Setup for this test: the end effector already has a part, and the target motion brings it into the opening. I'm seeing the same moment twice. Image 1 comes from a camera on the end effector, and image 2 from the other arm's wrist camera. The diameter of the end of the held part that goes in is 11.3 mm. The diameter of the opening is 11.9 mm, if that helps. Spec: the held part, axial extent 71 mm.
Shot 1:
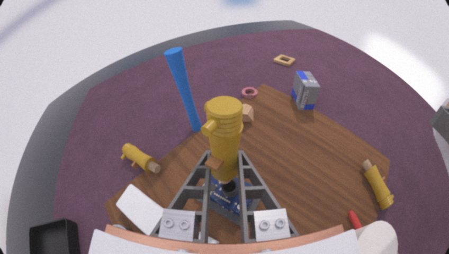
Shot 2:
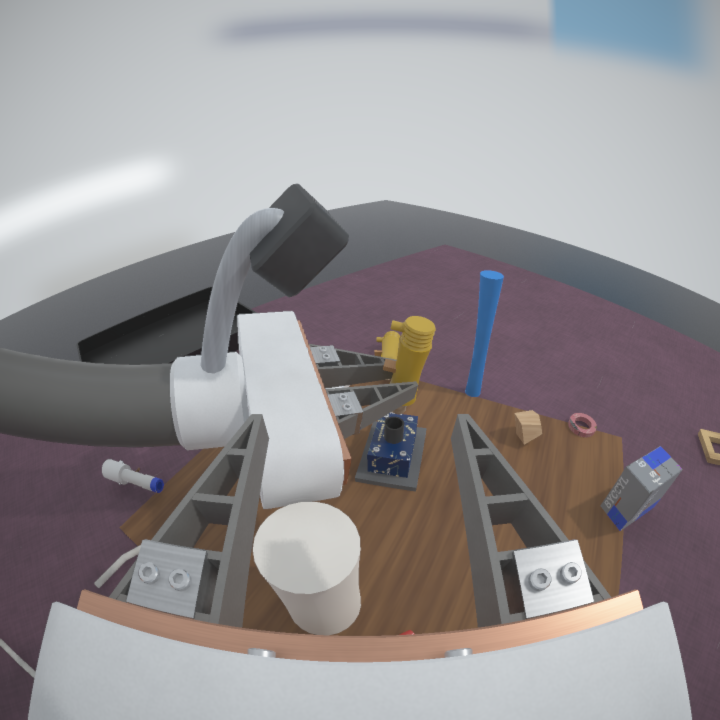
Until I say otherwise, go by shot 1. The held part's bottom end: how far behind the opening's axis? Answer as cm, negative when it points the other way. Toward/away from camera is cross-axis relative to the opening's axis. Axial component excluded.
0.38
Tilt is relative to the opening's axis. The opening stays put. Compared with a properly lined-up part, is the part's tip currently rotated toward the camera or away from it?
The tip is rotated 7° toward the camera.
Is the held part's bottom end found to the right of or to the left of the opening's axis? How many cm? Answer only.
0.25 cm left
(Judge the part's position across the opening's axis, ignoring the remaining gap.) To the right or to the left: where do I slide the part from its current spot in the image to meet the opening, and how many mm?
To the right, 2.5 mm
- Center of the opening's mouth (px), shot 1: [229, 185]
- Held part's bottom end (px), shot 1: [224, 178]
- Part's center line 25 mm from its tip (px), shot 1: [224, 160]
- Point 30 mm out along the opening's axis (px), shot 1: [226, 171]
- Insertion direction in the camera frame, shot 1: [0.10, 0.66, 0.75]
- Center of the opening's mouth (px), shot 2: [394, 423]
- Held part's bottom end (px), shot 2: [397, 408]
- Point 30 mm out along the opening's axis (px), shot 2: [395, 390]
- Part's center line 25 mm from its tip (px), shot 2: [404, 382]
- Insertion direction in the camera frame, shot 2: [0.02, 0.83, 0.56]
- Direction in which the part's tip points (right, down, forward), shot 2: [-0.14, 0.79, 0.60]
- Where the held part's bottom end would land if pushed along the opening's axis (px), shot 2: [396, 419]
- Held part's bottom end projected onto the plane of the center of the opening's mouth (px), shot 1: [225, 182]
